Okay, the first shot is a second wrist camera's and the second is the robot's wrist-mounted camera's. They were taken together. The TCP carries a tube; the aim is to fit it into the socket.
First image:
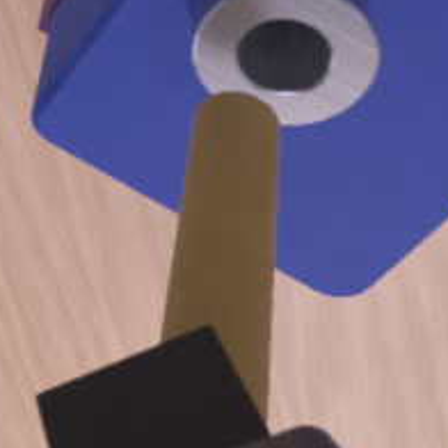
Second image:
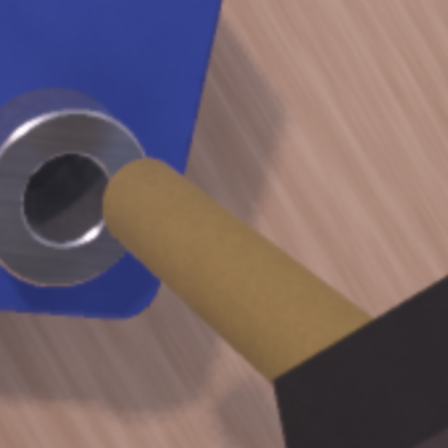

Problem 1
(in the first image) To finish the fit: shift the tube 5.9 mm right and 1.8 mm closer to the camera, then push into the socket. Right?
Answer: No. Swing the tube's rear end 5° right, pivoting on its tip. Then make that move, and guide it straight in.
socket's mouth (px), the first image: (283, 57)
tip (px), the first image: (236, 124)
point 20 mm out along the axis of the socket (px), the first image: (295, 158)
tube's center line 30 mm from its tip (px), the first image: (218, 309)
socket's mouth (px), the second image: (68, 199)
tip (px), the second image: (142, 201)
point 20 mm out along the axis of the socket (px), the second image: (131, 280)
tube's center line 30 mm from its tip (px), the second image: (298, 332)
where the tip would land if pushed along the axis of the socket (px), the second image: (105, 161)
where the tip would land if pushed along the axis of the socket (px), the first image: (233, 70)
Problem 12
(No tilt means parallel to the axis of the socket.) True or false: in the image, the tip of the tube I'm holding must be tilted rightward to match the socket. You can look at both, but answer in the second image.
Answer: True
